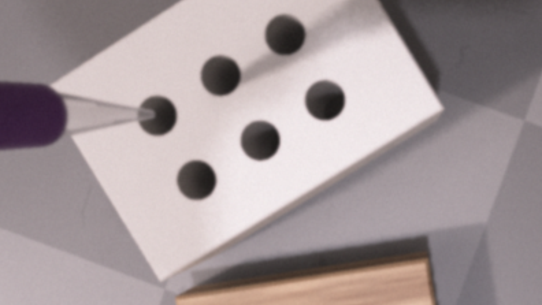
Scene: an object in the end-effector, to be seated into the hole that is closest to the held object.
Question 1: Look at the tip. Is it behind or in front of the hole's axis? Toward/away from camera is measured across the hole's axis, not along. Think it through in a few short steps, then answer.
Tip at (151, 114), hole at (157, 115)
Gap along the axis ≈ 8.8 mm
Pushed straight in, it lands at (168, 117)
Its miss has a component of 11.5 px toward the viewer
Scale that way ≈ 7.09 px/mm
Offset = 11.5 / 7.09 = 1.6 mm
Answer: In front
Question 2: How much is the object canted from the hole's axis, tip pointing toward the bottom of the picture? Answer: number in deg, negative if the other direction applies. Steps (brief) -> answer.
Tip at (151, 114)
30 mm back along its center line: (44, 115)
If it were straight, that would be at (67, 97)
The difference has a component of 21.7 px toward the bottom of the picture
At about 10.22 px/mm, that's 21.7 / 10.22 = 2.1 mm
Its rear end leans asin(2.1 / 30) = 4° that way, so its tip points toward the top of the picture
Answer: -4
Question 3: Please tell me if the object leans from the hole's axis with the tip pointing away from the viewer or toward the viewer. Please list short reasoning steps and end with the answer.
If it were straight, the object would be seen about 16° from end-on
It's seen about 20° from end-on
Its rear end leans 20 - 16 = 4° away from the viewer, so its tip points toward the viewer
Answer: Toward
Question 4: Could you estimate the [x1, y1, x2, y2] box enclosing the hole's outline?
[137, 95, 177, 136]
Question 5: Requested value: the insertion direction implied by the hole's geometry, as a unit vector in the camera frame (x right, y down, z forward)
[0.08, -0.06, 1.00]
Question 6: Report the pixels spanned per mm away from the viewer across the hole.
7.1
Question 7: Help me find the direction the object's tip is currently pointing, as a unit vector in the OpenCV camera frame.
[0.16, -0.11, 0.98]
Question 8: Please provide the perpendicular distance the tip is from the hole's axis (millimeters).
1.6
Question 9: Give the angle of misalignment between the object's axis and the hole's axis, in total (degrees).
6
